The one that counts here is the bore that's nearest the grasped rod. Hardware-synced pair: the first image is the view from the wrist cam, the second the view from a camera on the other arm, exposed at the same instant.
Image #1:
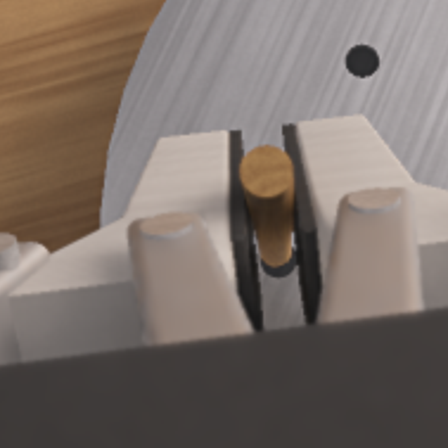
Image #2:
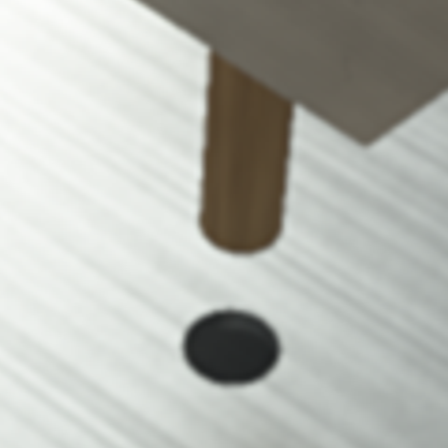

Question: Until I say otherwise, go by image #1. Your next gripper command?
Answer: It's lined up and straight, so slide it straight in.
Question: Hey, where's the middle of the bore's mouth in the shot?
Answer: (278, 259)
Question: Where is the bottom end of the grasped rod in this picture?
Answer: (275, 250)
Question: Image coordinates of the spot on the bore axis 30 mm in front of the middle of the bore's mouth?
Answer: (275, 232)
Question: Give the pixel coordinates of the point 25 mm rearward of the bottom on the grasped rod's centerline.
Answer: (272, 224)
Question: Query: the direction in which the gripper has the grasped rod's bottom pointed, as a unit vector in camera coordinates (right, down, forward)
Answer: [-0.03, 0.25, 0.97]
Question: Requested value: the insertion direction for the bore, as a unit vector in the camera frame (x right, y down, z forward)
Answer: [-0.03, 0.25, 0.97]
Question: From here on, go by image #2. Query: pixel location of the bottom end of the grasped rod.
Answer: (240, 223)
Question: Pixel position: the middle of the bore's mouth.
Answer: (231, 347)
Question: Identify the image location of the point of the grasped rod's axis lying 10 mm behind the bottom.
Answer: (250, 103)
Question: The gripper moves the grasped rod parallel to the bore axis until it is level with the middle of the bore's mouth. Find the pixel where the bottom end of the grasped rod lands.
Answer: (230, 351)
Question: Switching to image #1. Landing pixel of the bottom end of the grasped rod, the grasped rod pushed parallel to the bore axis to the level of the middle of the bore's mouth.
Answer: (276, 259)
